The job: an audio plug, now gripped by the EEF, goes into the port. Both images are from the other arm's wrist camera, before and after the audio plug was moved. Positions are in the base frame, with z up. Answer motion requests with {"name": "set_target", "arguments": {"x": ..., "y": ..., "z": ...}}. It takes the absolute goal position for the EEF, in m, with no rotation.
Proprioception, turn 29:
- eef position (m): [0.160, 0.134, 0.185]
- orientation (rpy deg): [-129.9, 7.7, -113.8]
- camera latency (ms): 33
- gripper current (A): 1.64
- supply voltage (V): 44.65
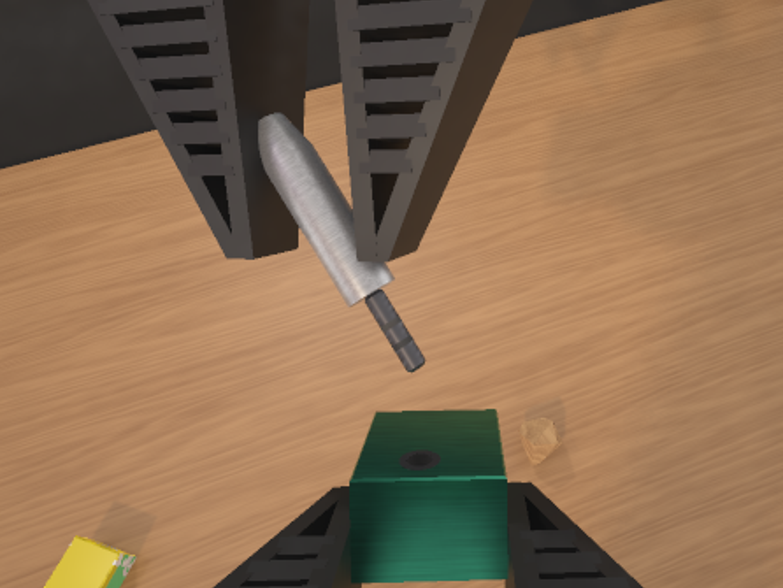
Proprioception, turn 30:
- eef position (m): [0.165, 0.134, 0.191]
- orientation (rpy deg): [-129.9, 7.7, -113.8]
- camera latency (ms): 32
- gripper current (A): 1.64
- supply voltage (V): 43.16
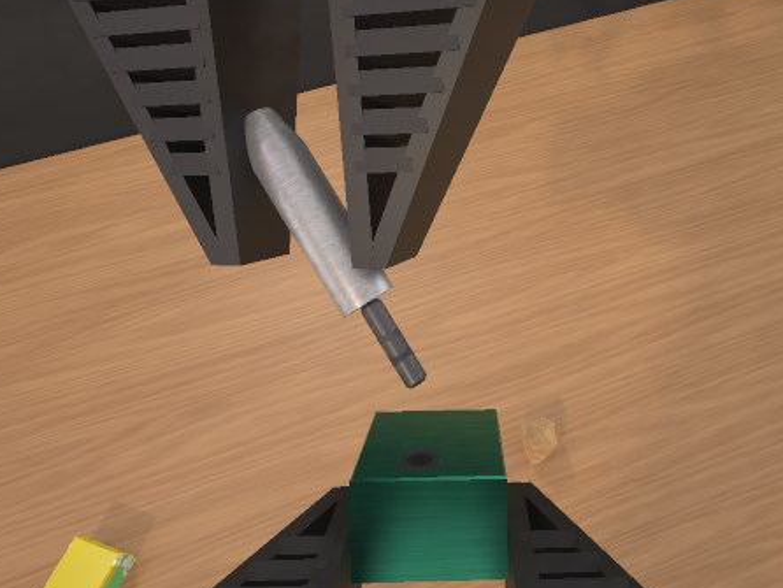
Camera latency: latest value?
32 ms

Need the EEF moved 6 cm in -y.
{"name": "set_target", "arguments": {"x": 0.165, "y": 0.074, "z": 0.191}}

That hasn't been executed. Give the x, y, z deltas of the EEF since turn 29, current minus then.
[0.005, 0.000, 0.006]
